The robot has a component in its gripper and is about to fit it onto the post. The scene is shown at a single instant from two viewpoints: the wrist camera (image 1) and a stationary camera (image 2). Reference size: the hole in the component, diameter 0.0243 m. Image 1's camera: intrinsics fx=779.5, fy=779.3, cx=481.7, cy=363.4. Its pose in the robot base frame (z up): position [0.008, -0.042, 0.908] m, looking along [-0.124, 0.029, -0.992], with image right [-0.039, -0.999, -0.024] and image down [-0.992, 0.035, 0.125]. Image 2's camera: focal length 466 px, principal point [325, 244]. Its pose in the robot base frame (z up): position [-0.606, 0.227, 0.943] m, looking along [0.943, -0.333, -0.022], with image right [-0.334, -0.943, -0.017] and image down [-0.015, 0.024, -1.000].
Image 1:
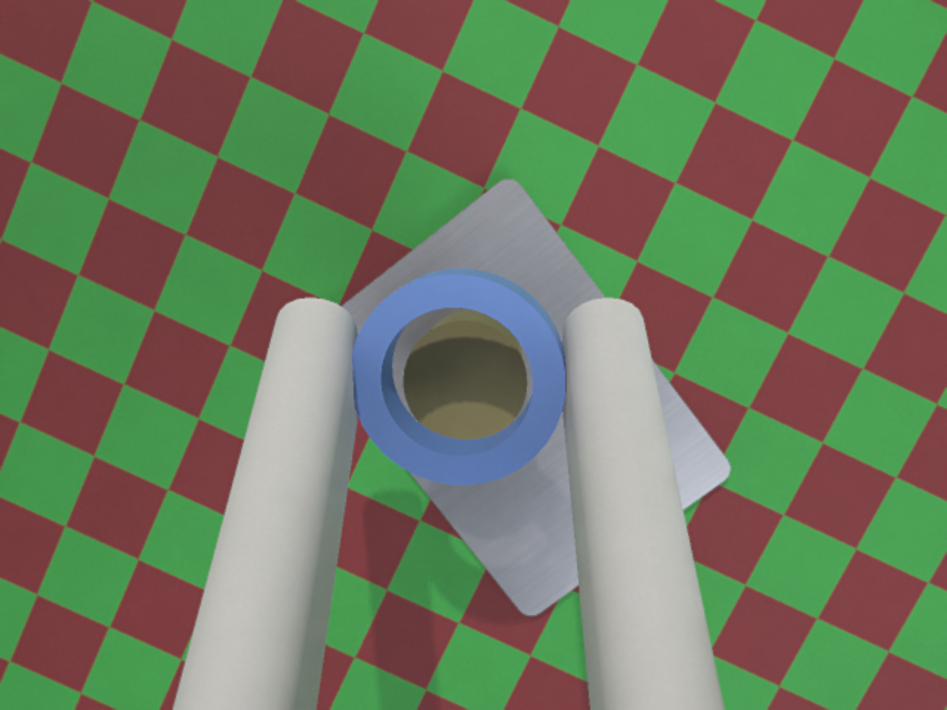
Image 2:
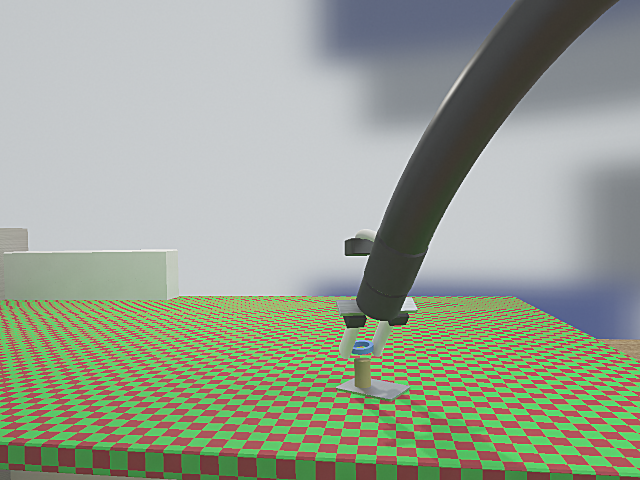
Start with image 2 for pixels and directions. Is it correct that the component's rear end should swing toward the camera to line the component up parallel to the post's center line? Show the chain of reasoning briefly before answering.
If it were straight, the component would be seen about 76° from end-on
It's seen about 68° from end-on
Its rear end leans 76 - 68 = 8° toward the camera, so its leading end points away from the camera
So: No

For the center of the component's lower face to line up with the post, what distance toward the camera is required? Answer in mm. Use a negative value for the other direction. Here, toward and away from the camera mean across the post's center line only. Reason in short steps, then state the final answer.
Leading end at [361, 349], post at [362, 359]
Gap along the axis ≈ 12.5 mm
Pushed straight on, it lands at [361, 358]
Its miss has a component of 0.7 px away from the camera
Scale that way ≈ 0.19 px/mm
Offset = 0.7 / 0.19 = 3.7 mm
So: 3.7

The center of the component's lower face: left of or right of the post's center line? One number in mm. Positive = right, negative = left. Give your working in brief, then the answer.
Leading end at [361, 349], post at [362, 359]
Gap along the axis ≈ 12.5 mm
Pushed straight on, it lands at [361, 358]
Its miss has a component of 0.8 px left
Scale that way ≈ 0.72 px/mm
Offset = 0.8 / 0.72 = 1.1 mm
So: -1.1
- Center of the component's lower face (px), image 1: [463, 371]
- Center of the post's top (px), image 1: [465, 382]
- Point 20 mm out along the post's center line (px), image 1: [459, 401]
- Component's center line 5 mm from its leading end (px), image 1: [458, 378]
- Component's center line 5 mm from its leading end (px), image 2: [361, 346]
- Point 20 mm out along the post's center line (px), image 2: [362, 345]
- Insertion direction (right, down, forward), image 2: [0.02, 1.00, 0.02]
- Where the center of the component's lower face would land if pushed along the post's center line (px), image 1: [466, 361]

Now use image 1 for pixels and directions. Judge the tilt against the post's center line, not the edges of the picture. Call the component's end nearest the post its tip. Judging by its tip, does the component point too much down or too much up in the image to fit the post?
up
